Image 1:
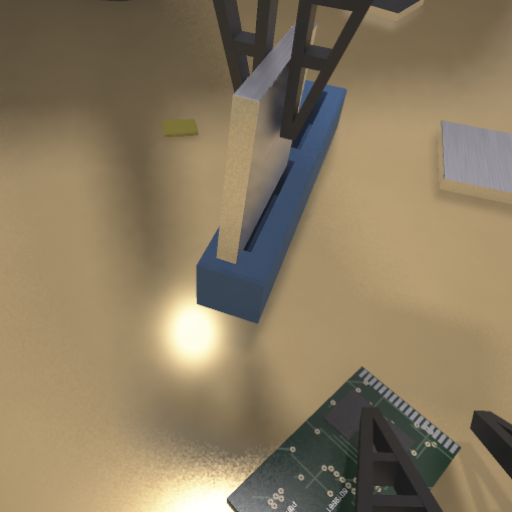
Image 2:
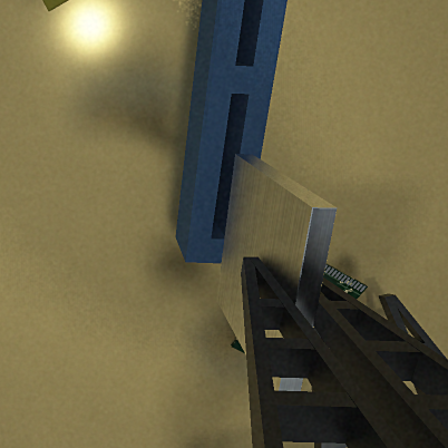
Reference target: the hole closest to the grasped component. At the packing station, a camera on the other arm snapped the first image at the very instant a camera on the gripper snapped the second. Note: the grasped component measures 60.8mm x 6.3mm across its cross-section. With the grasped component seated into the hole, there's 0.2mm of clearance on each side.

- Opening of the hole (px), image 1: [267, 199]
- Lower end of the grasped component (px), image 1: [256, 206]
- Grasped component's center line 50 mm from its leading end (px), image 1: [282, 52]
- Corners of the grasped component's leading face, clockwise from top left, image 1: [271, 161], [286, 165], [235, 264], [216, 258]
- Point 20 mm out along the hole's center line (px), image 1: [273, 155]
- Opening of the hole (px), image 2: [228, 170]
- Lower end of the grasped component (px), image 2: [233, 230]
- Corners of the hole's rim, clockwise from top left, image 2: [231, 93], [249, 94], [226, 239], [210, 238]
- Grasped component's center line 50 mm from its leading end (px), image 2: [304, 315]
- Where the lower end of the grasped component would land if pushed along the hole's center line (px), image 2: [223, 216]
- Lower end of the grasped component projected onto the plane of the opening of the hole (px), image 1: [252, 231]

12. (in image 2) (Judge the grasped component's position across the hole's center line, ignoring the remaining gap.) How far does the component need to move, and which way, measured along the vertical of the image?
20.0 mm toward the top

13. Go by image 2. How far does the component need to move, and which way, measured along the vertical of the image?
20.0 mm toward the top

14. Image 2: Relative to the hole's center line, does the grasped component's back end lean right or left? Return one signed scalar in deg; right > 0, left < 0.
2

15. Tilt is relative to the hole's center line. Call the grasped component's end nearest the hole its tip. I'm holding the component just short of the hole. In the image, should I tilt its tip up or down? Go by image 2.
Up

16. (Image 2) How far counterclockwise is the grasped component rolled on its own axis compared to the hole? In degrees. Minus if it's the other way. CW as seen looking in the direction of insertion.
0

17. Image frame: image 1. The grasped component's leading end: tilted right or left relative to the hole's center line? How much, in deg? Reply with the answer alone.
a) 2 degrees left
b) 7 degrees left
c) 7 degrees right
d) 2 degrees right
a

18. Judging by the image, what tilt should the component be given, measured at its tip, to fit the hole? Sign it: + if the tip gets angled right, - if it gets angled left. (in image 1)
2°
